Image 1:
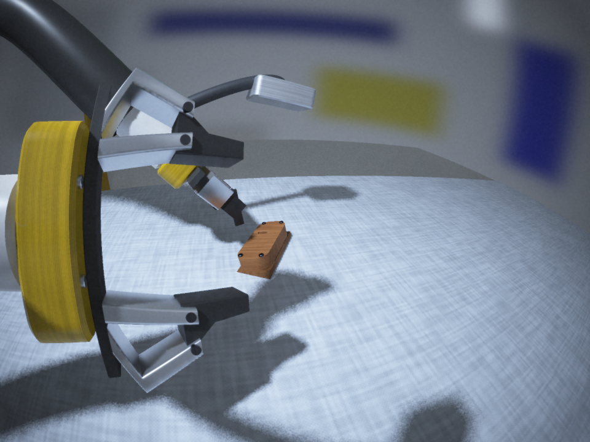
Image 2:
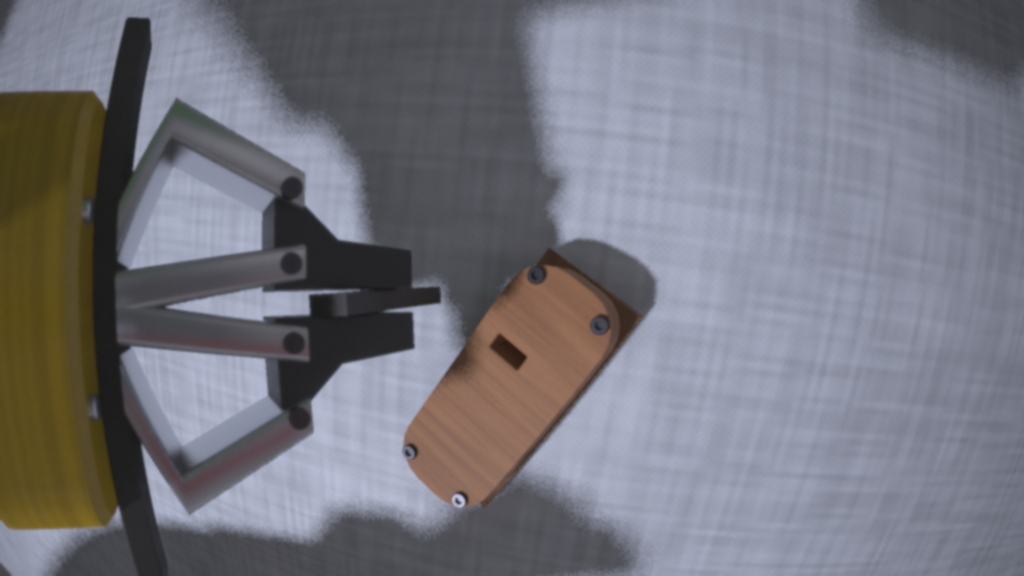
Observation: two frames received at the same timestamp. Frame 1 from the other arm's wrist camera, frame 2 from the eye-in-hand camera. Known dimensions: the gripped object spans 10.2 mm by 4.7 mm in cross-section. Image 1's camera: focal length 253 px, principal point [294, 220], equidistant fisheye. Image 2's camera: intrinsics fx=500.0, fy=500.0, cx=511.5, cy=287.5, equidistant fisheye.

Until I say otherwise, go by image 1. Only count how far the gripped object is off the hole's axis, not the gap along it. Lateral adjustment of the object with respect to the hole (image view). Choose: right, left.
Right
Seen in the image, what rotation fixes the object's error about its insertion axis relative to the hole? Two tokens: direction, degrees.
clockwise 39
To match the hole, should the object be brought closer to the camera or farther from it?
Closer
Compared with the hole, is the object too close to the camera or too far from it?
Too far
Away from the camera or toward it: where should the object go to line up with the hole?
Toward it
